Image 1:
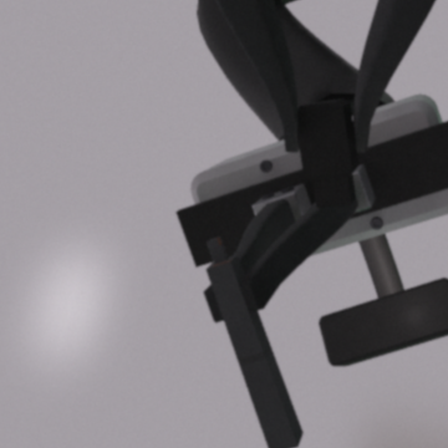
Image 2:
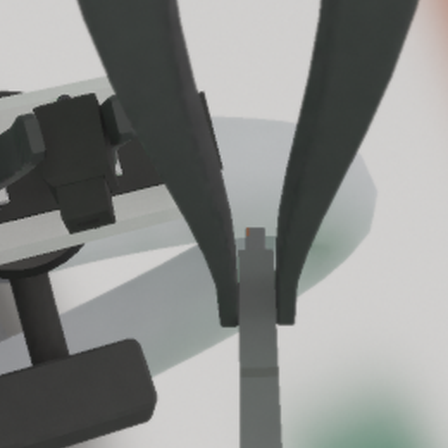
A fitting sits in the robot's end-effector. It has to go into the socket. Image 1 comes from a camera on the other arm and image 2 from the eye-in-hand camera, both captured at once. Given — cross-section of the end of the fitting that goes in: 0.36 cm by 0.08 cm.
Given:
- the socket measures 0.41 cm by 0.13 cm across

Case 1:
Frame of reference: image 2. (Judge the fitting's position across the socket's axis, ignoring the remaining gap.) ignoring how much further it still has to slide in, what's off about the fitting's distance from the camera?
it's too far
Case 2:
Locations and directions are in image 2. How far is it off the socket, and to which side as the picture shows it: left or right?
27.9 mm to the right
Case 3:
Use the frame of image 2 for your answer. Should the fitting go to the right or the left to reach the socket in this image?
The left
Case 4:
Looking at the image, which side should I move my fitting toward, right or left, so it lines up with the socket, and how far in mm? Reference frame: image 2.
Left, 27.9 mm
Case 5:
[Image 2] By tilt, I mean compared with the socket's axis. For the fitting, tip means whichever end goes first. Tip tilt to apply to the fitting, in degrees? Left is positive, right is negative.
+12°
